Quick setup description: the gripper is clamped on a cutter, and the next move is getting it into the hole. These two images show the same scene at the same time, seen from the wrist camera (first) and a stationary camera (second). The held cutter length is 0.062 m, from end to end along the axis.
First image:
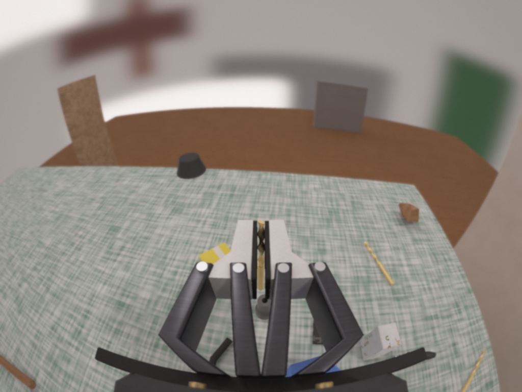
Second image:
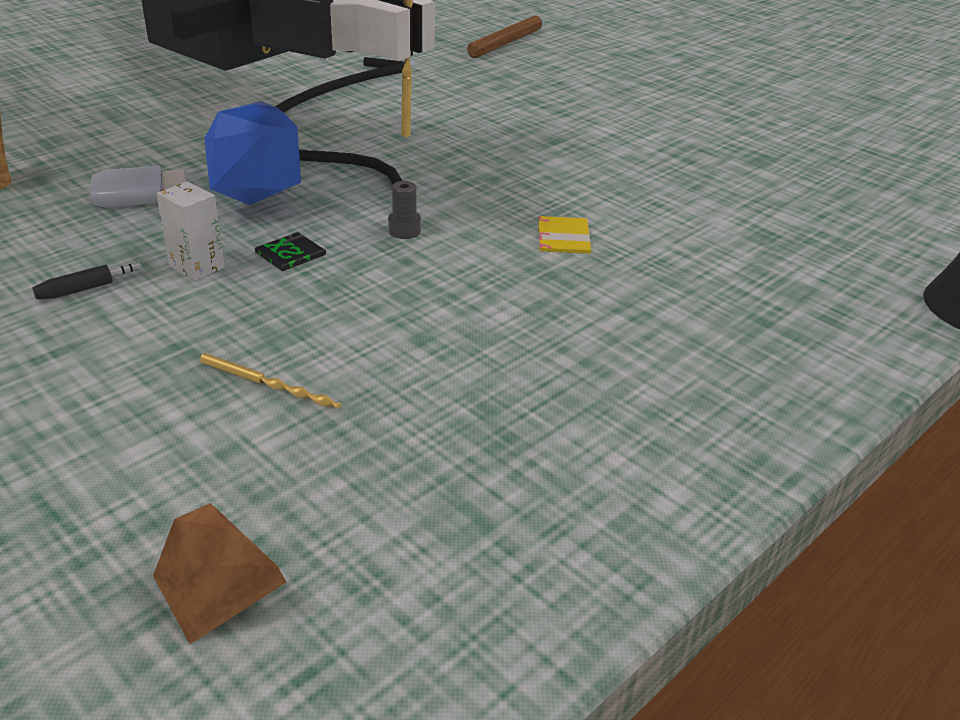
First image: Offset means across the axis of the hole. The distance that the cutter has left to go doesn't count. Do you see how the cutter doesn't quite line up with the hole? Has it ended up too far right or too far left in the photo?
It's ended up too far left.
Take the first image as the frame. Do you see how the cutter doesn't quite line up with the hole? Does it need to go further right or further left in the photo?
It needs to go further right.
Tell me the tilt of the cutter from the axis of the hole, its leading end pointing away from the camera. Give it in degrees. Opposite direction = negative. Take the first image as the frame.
-2
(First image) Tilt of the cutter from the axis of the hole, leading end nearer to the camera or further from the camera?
nearer
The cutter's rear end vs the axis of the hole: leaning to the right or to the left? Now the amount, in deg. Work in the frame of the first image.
0 degrees
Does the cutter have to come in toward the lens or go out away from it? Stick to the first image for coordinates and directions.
out
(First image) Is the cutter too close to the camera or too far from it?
Too close
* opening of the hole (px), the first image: (264, 300)
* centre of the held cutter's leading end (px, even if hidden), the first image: (260, 288)
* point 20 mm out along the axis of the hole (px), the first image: (265, 288)
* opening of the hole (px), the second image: (404, 185)
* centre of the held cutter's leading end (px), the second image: (405, 135)
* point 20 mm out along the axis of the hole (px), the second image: (403, 145)
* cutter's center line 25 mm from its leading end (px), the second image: (406, 82)
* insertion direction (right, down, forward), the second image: [-0.04, 0.81, 0.59]
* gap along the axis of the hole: 23.4 mm
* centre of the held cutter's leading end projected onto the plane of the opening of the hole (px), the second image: (406, 182)
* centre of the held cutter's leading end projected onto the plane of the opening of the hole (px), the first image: (260, 302)
